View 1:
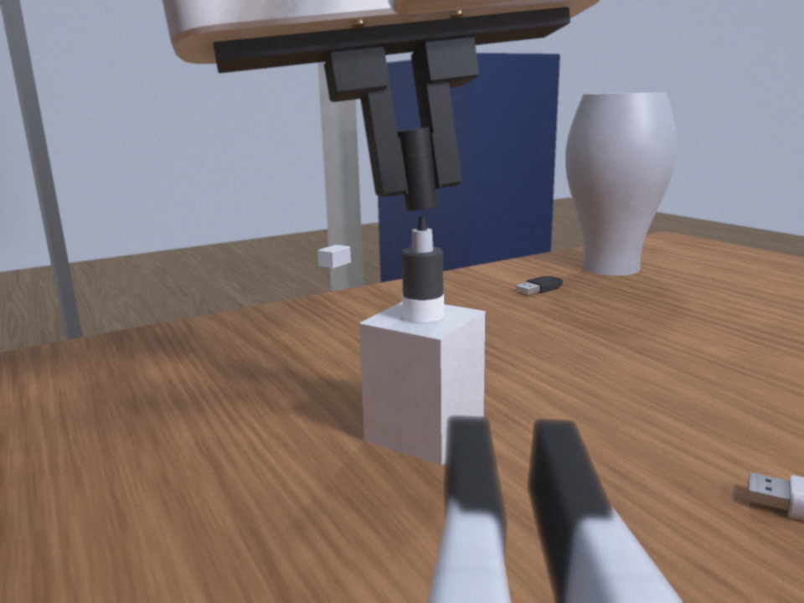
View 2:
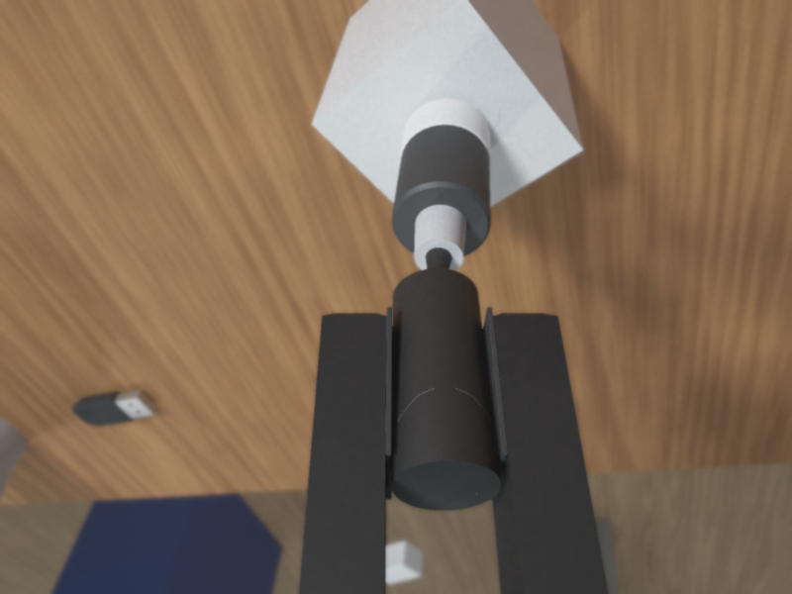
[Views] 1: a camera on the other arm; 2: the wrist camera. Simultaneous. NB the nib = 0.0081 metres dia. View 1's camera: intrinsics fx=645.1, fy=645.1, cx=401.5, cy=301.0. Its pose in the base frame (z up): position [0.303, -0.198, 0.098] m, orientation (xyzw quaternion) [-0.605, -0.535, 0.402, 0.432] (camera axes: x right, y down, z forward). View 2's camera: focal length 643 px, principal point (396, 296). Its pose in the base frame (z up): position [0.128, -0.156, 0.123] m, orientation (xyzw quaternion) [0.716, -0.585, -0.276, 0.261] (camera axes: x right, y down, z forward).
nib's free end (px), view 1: (421, 216)
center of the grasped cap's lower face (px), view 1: (421, 207)
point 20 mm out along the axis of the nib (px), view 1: (420, 161)
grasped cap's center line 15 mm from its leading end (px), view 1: (417, 167)
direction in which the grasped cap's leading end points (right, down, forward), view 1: [0.13, 0.95, 0.28]
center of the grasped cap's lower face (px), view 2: (435, 297)
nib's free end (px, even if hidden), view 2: (437, 281)
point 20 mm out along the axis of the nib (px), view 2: (429, 393)
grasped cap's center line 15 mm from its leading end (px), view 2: (440, 385)
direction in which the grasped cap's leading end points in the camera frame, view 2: [0.00, -0.74, 0.68]
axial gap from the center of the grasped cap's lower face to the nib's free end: 3.2 mm
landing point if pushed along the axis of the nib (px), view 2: (436, 281)
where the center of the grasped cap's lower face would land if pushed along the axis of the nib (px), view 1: (421, 216)
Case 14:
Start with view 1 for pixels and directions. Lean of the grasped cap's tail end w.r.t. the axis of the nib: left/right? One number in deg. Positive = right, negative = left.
-6
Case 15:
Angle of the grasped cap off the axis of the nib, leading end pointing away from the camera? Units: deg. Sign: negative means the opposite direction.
-1
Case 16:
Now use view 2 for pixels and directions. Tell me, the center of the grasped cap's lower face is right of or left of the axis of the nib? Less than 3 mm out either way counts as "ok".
ok
